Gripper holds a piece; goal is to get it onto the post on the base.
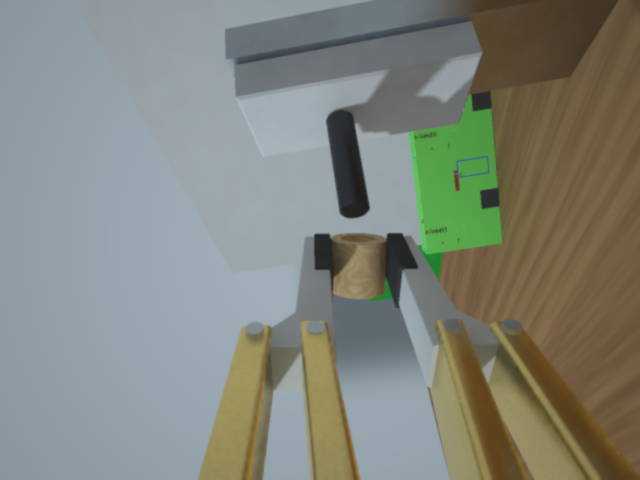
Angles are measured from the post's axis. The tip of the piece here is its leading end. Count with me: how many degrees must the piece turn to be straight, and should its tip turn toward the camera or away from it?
33.5 degrees, away from the camera.
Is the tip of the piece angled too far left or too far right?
Too far right
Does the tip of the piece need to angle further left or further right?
Further left
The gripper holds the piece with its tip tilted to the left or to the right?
The tip is tilted to the right.
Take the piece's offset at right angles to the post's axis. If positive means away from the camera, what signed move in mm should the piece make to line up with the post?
-6.2 mm
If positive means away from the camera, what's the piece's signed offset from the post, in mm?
+6.2 mm
